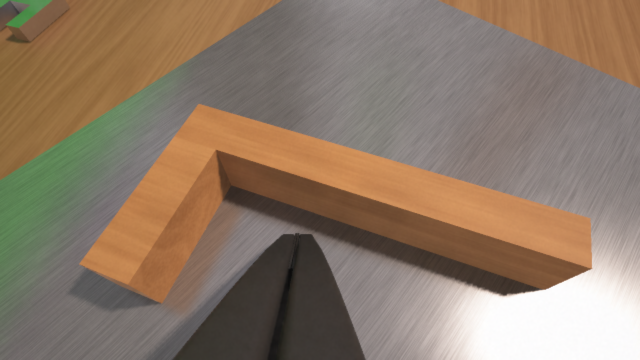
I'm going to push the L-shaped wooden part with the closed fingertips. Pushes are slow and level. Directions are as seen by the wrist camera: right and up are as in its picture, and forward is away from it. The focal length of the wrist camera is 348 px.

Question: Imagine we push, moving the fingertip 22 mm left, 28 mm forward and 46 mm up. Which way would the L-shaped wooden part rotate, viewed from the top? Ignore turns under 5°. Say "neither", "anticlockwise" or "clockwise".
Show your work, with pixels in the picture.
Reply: The push goes from (297, 244) to (257, 140).
In the picture, it goes mostly up.
The center of mass is at (313, 198). Projected to the push's height, it's at (313, 209).
The push's line passes left of the center of mass.
Pushing up, left of the center of mass, turns it clockwise.
Answer: clockwise
